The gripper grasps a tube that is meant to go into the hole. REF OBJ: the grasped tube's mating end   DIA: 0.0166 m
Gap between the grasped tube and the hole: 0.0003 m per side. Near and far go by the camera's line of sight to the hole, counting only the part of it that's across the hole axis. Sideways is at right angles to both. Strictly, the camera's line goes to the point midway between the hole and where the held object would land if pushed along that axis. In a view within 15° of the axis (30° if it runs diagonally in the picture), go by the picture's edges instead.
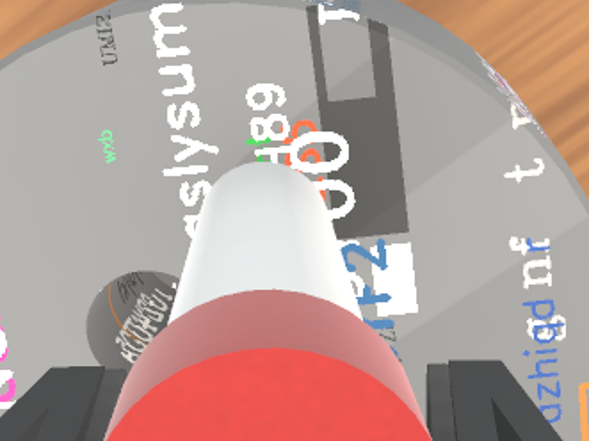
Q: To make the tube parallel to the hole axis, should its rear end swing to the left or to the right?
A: left

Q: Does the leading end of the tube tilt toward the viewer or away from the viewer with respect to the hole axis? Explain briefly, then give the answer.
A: If it were straight, the tube would be seen about 17° from end-on
It's seen about 10° from end-on
Its rear end leans 17 - 10 = 7° toward the viewer, so its leading end points away from the viewer
Answer: away

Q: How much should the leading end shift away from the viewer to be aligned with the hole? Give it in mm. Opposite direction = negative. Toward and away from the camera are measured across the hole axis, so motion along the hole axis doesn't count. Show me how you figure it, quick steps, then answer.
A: Leading end at (264, 224), hole at (150, 331)
Gap along the axis ≈ 1.1 mm
Pushed straight in, it lands at (265, 221)
Its miss has a component of 144.6 px toward the viewer
Scale that way ≈ 7.15 px/mm
Offset = 144.6 / 7.15 = 20.2 mm
Answer: 20.2
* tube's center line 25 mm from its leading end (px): (265, 265)
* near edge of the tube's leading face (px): (286, 171)
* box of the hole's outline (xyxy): [86, 270, 215, 390]
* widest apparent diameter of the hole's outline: 130 px
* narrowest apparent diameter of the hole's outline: 117 px
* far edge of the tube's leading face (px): (242, 276)
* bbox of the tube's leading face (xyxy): [205, 166, 322, 280]
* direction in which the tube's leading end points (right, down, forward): [-0.12, -0.22, 0.97]
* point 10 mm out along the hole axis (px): (136, 360)
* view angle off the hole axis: 24 degrees
